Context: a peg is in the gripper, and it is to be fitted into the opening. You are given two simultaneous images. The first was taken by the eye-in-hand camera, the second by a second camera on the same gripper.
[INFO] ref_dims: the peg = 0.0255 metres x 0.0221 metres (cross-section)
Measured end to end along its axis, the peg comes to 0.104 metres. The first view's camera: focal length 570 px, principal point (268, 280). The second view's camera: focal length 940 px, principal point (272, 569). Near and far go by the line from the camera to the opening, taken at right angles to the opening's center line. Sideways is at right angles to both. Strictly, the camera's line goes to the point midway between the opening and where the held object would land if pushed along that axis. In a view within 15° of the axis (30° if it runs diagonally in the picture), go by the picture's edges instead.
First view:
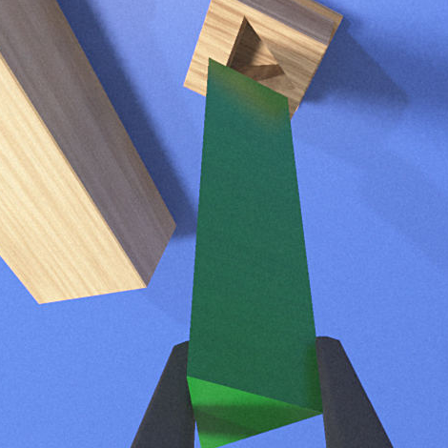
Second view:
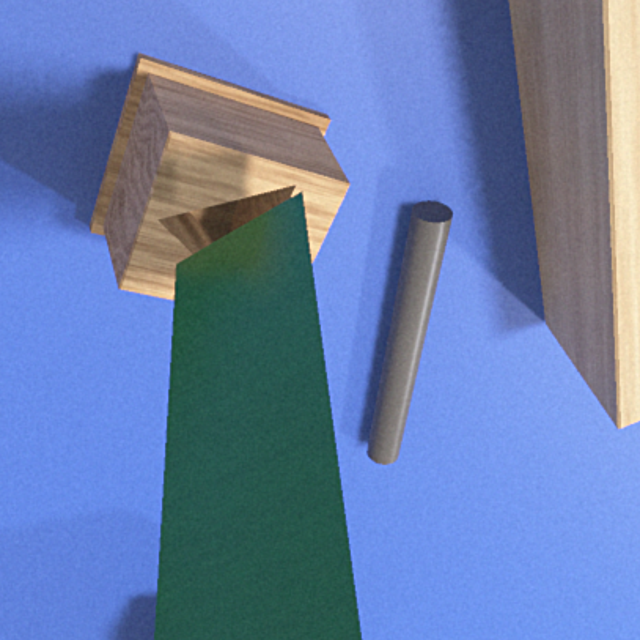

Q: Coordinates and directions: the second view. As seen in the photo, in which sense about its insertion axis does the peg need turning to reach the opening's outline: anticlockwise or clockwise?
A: clockwise
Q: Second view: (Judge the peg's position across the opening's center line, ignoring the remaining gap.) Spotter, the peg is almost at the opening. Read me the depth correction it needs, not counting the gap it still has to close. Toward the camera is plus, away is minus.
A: -3 mm
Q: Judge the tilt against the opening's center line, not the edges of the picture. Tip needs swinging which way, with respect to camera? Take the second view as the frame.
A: Toward the camera.
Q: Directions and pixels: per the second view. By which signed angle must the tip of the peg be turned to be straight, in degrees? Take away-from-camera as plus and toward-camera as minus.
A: -8°
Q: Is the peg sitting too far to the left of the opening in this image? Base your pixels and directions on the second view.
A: No
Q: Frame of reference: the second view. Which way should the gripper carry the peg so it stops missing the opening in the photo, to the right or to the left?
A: It should carry it to the left.
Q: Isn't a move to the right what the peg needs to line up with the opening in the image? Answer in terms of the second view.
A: No
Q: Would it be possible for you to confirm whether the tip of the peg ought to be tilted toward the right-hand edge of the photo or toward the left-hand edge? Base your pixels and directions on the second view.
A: It ought to be tilted toward the left-hand edge.
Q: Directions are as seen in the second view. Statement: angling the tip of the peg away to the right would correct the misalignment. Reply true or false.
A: false
